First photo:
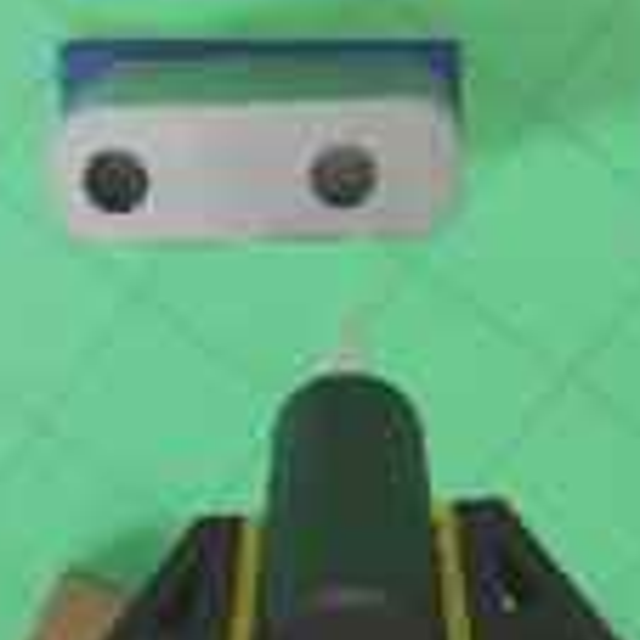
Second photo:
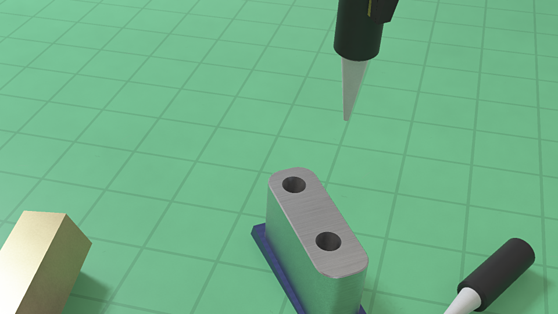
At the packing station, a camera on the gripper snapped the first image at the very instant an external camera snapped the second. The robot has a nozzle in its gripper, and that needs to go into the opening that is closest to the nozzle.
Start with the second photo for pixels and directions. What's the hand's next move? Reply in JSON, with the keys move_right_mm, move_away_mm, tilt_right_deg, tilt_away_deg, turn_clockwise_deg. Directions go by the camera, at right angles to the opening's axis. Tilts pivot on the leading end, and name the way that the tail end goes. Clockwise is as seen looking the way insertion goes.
{"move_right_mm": -0.1, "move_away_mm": 0.0, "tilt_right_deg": 0, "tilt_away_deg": 0, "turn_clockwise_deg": 0}
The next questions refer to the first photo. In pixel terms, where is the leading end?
(346, 328)
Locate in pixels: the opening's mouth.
(343, 176)
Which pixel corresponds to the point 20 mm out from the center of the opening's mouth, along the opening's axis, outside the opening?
(344, 212)
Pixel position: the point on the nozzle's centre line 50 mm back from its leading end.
(349, 521)
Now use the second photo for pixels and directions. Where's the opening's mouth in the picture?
(328, 241)
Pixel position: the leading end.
(346, 119)
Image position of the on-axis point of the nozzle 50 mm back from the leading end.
(362, 3)
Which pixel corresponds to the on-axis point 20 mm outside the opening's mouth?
(332, 209)
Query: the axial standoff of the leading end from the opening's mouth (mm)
69 mm
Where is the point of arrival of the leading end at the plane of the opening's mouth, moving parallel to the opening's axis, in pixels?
(328, 241)
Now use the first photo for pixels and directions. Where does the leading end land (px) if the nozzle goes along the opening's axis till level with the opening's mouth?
(344, 176)
